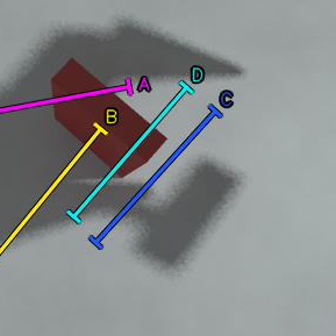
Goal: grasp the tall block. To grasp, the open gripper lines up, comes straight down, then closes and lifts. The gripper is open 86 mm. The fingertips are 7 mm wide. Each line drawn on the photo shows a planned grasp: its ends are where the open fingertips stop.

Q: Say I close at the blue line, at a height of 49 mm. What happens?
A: The fingers miss it, and close on air.
